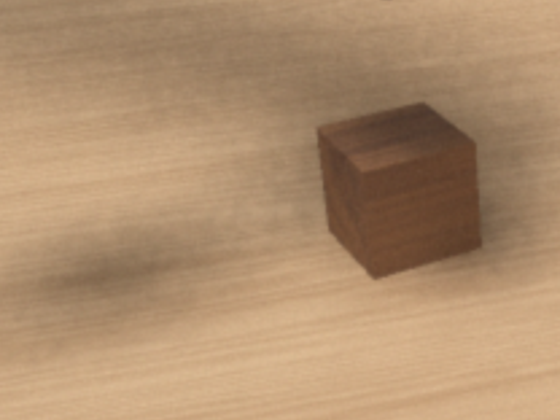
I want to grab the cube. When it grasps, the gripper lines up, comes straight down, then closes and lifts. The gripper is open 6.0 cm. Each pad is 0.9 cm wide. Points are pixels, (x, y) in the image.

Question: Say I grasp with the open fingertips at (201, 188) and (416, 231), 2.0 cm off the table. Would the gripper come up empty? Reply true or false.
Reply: true
